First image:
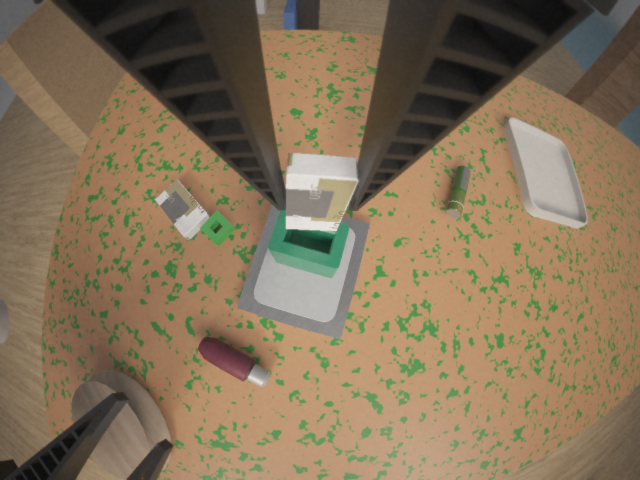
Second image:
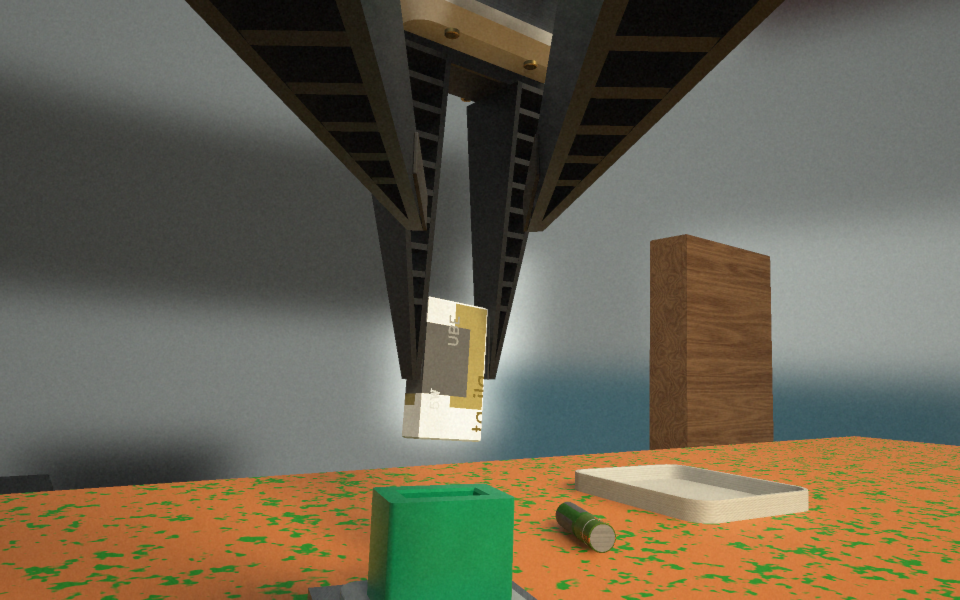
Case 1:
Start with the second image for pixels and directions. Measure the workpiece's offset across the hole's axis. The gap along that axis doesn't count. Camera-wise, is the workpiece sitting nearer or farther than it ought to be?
farther

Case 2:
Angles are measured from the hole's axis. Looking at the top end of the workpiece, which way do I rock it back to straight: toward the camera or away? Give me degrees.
Toward the camera, 5°

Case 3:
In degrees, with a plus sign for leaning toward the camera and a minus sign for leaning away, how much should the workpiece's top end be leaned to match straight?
+5°

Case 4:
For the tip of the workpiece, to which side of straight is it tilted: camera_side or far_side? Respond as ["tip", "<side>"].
["tip", "camera_side"]

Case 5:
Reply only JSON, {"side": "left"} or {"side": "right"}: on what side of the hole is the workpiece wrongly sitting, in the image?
{"side": "left"}

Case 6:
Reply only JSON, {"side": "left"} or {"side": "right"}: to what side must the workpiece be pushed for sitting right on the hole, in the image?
{"side": "right"}
